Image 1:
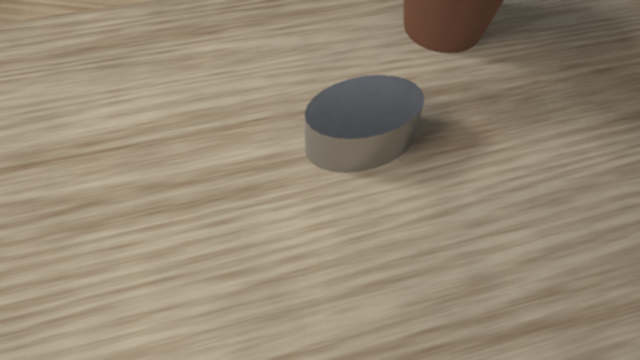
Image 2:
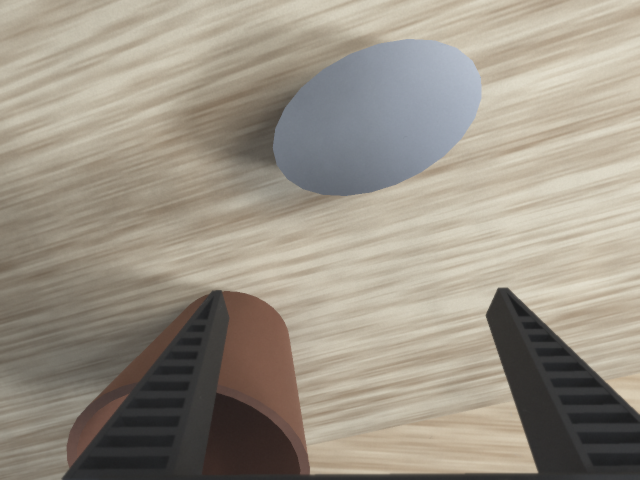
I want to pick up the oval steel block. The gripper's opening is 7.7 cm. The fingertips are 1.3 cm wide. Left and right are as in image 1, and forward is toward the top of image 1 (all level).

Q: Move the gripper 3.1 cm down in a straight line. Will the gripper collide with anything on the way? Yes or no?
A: No
